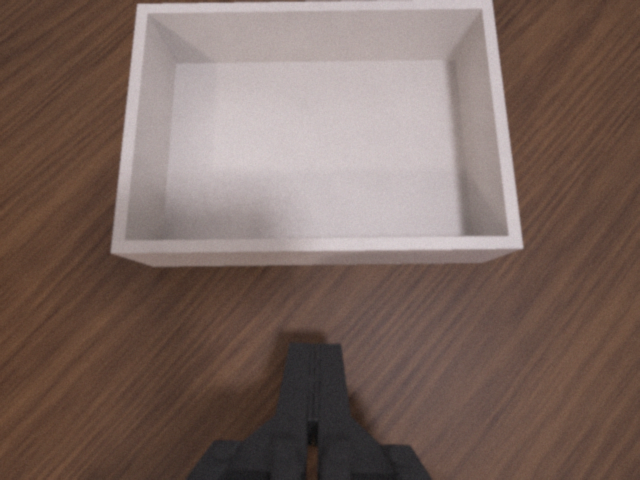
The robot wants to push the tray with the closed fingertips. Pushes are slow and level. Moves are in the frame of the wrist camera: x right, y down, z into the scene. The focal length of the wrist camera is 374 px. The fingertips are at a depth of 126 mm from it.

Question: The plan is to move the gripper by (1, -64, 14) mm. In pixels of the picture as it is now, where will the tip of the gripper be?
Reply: (318, 175)

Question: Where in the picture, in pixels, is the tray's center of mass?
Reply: (316, 144)

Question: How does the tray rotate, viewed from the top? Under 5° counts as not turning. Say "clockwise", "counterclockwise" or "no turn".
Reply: no turn
